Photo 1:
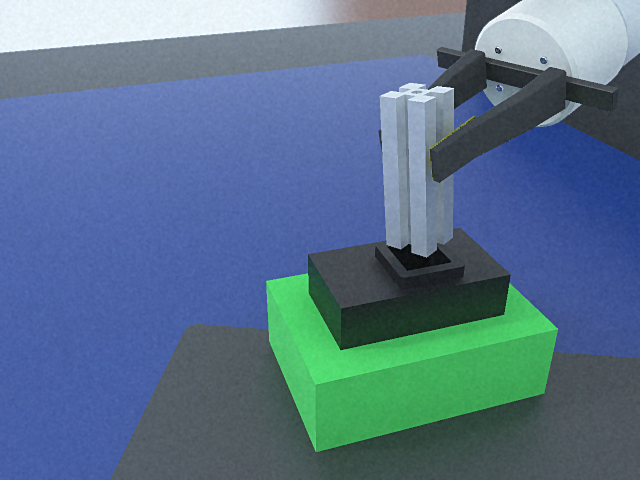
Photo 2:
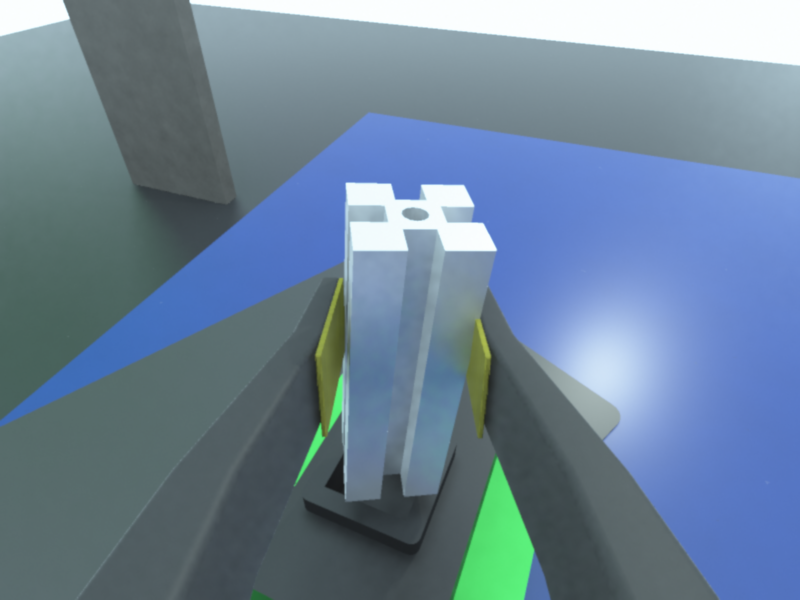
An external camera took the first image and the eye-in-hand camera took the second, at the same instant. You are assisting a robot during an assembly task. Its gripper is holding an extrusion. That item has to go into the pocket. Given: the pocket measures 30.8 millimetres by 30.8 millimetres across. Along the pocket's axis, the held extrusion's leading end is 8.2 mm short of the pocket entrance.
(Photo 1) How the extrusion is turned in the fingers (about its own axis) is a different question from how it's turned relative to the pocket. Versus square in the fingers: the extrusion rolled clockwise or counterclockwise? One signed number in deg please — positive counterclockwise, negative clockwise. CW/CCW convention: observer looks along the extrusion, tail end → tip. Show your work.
Across its tip, its midline runs from x=400, y=235 to x=440, y=247
Square in the fingers, that would run from x=402, y=234 to x=438, y=248
So it's rolled about 8° counterclockwise
Answer: +8

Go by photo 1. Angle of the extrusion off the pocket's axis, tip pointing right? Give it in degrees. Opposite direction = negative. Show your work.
Tip at x=419, y=241
50 mm back along its center line: x=418, y=167
If it were straight, that would be at x=425, y=168
The difference has a component of 7.4 px left
At about 1.7 px/mm, that's 7.4 / 1.7 = 4.4 mm
Its tail end leans asin(4.4 / 50) = 5° that way, so its tip points right
Answer: +5

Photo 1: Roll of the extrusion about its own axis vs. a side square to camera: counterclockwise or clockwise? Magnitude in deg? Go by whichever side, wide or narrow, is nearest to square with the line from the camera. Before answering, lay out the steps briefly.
Across its tip, its midline runs from x=400, y=235 to x=440, y=247
Square to the camera, that would run from x=395, y=241 to x=443, y=240
So it's rolled about 34° clockwise
Answer: clockwise, 34°

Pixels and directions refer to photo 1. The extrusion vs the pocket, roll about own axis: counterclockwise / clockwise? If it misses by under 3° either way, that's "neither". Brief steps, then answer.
Across its tip, its midline runs from x=400, y=235 to x=440, y=247
Matched to the pocket, that would run from x=409, y=231 to x=430, y=251
So it's rolled about 31° counterclockwise
Answer: counterclockwise

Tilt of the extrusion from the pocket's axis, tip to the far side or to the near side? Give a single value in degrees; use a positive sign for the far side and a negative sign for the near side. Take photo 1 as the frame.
-1

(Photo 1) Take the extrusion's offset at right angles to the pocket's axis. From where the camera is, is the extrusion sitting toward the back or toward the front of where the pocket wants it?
back
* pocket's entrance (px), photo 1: x=419, y=254
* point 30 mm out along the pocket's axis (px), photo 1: x=422, y=212
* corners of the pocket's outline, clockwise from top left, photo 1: x=387, y=246, x=429, y=239, x=452, y=262, x=407, y=270
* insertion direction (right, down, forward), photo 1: [0.01, 0.87, 0.50]
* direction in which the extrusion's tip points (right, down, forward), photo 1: [0.09, 0.88, 0.46]
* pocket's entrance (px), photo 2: x=382, y=465
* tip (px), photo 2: x=387, y=457
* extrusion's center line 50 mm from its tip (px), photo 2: x=398, y=355
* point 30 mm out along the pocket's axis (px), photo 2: x=380, y=415
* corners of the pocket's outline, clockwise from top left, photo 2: x=363, y=418, x=437, y=445, x=405, y=520, x=324, y=486
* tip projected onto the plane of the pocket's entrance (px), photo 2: x=387, y=469
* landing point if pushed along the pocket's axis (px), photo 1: x=418, y=252

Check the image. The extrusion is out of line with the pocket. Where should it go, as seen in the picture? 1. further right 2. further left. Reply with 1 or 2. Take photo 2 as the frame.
2

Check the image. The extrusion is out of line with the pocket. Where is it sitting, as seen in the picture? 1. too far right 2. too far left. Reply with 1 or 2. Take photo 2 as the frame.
1
